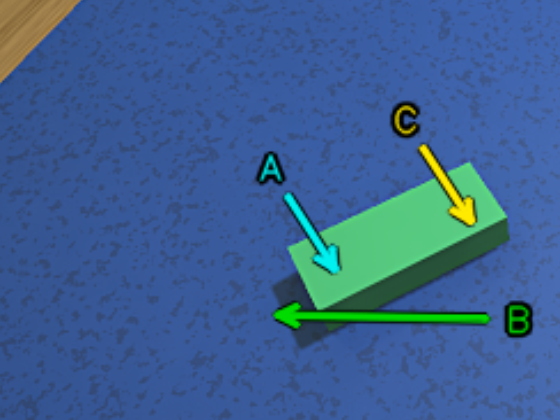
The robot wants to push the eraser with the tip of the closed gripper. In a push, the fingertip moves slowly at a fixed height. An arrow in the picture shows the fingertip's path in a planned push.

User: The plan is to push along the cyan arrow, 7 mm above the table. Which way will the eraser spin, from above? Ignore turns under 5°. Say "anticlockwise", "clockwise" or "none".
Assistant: anticlockwise
